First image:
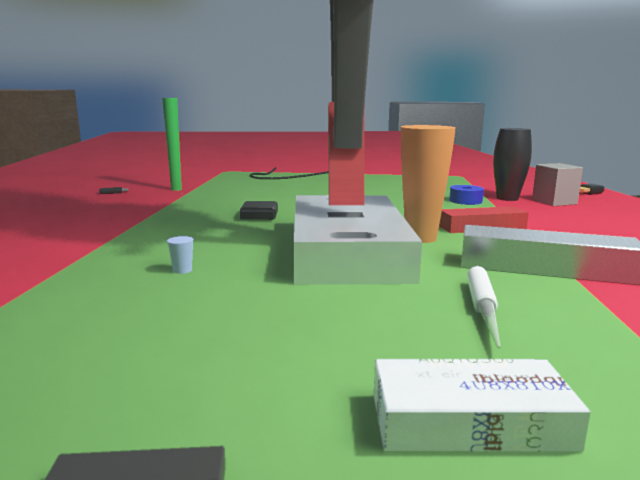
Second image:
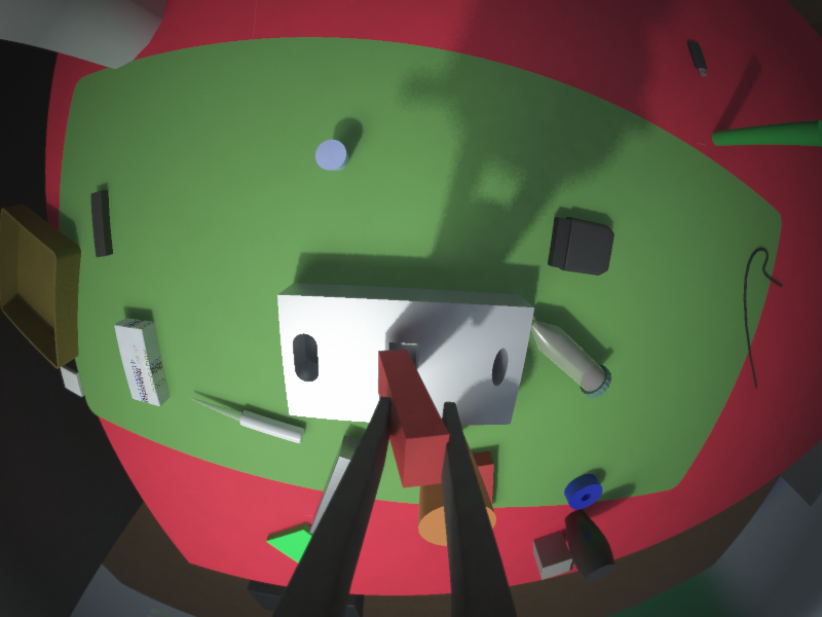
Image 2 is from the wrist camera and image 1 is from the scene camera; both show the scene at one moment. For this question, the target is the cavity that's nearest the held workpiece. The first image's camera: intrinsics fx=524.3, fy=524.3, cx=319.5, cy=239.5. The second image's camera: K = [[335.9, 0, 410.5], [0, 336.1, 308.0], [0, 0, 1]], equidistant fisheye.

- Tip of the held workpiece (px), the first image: [346, 205]
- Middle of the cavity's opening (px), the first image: [345, 214]
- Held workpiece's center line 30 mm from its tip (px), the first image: [346, 163]
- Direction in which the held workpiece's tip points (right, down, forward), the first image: [0.01, 1.00, 0.09]
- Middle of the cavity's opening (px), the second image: [403, 364]
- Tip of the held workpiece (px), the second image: [392, 371]
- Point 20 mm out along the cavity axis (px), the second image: [402, 382]
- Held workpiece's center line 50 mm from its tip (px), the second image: [412, 427]
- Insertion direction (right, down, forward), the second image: [-0.01, -0.30, 0.95]
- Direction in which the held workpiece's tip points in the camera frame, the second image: [-0.21, -0.30, 0.93]
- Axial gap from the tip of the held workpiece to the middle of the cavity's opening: 8.4 mm
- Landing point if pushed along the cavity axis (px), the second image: [392, 363]
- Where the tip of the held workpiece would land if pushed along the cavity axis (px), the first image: [345, 216]

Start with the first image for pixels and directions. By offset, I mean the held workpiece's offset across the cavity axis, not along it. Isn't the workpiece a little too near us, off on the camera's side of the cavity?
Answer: Yes

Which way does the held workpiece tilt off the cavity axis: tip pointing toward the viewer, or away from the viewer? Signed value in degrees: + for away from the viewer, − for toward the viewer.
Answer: -11.4

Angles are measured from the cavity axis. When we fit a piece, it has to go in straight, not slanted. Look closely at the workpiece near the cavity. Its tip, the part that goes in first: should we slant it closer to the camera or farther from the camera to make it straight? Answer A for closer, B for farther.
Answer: B

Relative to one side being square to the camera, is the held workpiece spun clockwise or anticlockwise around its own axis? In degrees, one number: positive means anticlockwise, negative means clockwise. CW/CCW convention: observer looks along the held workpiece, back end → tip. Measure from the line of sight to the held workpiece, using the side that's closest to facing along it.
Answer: 4.8

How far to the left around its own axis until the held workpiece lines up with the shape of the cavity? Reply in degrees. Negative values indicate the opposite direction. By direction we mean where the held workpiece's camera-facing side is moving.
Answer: 0.0
